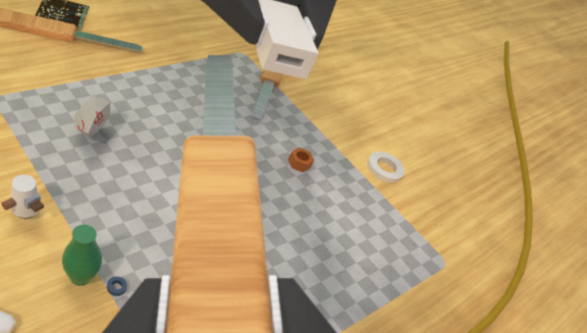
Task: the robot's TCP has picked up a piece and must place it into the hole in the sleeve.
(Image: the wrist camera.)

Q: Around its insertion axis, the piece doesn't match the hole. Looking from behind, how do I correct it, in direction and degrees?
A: Clockwise by 17°

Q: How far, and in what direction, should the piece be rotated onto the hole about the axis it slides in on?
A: 17 degrees clockwise

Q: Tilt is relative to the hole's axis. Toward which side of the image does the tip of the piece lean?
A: Right

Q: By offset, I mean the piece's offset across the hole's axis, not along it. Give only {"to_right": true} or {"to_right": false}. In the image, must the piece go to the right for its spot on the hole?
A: {"to_right": true}

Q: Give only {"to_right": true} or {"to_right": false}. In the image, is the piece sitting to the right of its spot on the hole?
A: {"to_right": false}

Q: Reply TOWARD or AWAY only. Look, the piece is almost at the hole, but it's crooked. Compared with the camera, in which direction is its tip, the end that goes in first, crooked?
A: AWAY

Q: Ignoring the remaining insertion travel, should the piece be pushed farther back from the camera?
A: Yes.

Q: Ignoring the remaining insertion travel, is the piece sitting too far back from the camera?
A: No.
